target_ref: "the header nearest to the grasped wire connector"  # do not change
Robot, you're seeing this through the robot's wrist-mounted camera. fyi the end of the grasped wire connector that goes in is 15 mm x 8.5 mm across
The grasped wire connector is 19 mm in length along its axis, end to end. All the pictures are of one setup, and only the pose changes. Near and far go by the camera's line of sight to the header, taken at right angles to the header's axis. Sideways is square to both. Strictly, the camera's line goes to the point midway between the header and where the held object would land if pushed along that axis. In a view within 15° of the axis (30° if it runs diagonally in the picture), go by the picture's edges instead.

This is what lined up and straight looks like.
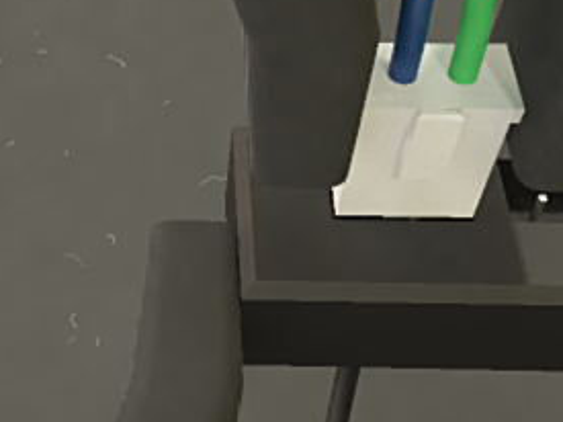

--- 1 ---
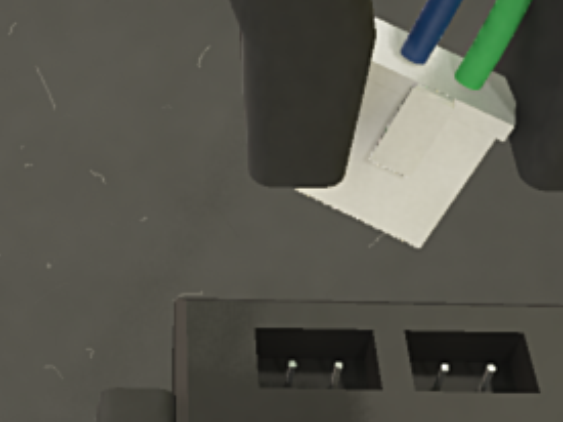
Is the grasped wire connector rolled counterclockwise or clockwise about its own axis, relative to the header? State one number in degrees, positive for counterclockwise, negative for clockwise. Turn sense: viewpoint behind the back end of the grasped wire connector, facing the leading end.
-19

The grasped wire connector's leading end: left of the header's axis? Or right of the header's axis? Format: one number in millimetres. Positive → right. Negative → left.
+1

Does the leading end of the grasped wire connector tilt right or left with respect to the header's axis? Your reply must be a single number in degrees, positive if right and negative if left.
-15

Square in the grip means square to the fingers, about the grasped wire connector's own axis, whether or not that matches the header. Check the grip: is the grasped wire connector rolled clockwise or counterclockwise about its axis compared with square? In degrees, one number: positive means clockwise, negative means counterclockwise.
+18

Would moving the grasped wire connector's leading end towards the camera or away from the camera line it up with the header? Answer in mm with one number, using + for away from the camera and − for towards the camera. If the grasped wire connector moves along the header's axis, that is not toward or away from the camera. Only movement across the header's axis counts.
-3
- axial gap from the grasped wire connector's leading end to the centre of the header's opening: 29 mm

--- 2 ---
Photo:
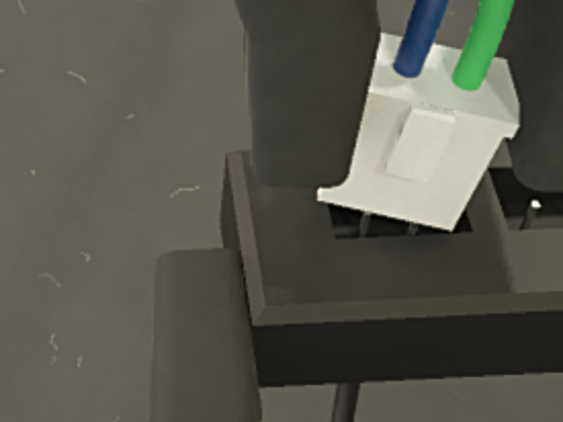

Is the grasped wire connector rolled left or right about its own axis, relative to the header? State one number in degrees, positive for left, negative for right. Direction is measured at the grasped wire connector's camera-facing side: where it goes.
+16

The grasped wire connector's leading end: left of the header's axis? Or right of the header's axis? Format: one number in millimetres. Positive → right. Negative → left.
-2

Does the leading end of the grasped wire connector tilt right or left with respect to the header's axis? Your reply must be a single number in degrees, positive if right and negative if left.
-5

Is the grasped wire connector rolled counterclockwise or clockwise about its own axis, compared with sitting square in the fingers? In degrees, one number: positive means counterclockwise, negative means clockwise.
-11
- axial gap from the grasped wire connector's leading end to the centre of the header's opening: 3 mm

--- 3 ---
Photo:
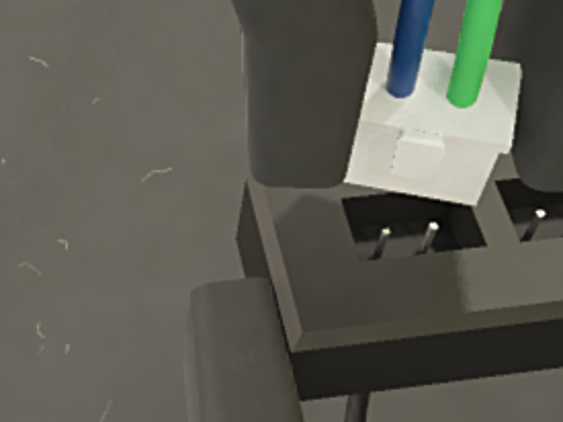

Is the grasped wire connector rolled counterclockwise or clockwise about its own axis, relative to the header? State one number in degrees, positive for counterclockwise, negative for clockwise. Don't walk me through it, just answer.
-24

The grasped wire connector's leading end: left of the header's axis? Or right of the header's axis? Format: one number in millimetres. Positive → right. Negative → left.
-3

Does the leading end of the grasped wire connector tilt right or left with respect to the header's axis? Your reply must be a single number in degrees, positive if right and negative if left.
+2

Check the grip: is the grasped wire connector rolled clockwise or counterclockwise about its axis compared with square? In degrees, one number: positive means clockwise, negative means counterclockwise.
+13

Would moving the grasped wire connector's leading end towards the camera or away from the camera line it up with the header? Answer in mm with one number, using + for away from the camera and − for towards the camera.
-1
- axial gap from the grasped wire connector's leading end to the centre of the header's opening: 10 mm

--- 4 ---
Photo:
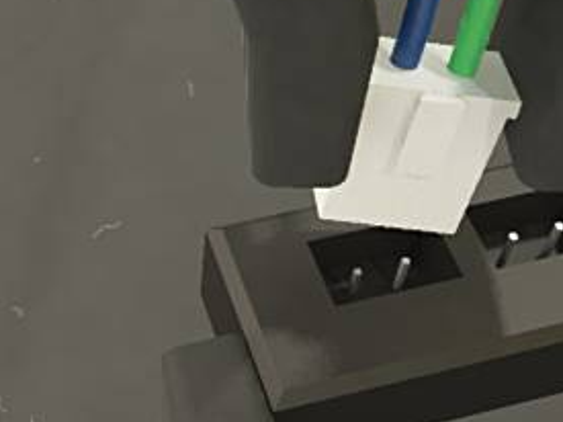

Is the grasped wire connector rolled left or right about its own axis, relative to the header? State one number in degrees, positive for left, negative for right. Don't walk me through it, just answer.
+16

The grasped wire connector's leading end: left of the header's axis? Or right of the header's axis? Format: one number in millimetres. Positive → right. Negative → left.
-2

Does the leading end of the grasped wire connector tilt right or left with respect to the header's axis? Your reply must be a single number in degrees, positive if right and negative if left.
-4

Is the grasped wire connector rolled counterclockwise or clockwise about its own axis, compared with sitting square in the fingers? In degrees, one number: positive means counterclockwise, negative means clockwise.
+1

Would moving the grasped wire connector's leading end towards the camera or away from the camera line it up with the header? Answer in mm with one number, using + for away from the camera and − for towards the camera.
-2
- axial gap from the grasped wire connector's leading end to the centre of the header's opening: 7 mm

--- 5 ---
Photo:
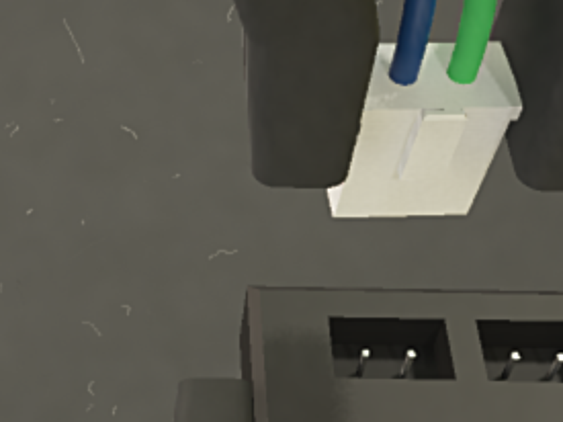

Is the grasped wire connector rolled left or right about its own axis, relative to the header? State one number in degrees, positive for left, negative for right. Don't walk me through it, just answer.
-5

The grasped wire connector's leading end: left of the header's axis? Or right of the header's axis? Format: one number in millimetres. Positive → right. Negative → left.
-6

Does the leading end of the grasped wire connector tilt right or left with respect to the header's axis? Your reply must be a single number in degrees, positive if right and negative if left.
-2

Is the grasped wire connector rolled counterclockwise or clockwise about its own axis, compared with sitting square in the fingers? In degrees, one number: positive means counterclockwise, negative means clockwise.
+5

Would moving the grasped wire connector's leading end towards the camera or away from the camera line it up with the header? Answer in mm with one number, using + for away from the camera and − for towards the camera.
-2
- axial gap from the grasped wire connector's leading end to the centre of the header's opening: 29 mm

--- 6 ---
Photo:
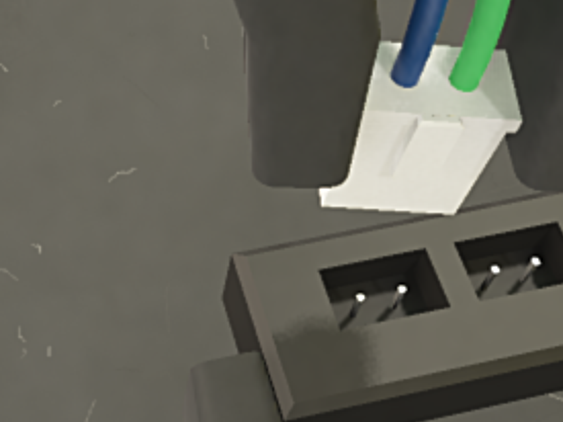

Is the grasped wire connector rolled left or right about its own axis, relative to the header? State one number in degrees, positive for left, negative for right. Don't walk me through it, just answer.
+14

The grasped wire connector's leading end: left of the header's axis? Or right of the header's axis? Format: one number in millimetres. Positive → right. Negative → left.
-6

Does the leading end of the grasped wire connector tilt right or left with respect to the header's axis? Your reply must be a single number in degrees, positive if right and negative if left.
-2

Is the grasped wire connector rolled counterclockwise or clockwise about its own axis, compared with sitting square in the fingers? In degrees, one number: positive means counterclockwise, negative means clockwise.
0
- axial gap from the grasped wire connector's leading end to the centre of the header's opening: 27 mm

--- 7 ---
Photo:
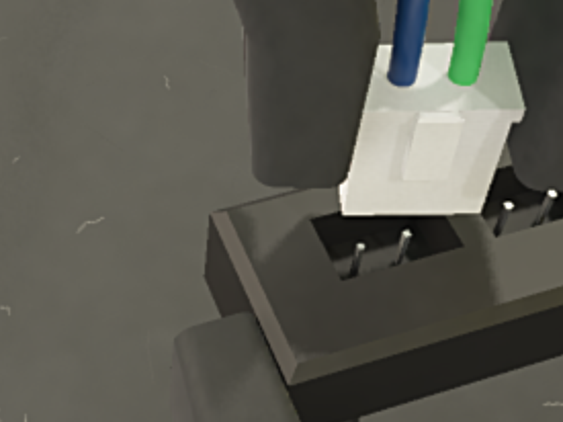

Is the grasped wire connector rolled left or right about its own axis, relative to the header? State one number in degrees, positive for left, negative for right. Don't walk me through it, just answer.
+19

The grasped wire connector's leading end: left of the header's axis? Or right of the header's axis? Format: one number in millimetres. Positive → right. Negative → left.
0

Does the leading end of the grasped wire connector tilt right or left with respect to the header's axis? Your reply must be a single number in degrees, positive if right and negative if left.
+2

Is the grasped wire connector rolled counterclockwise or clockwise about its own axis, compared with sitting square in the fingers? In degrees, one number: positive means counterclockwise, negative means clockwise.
0

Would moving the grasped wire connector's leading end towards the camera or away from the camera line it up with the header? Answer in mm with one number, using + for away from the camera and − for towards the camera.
-2
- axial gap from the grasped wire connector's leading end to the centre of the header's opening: 7 mm
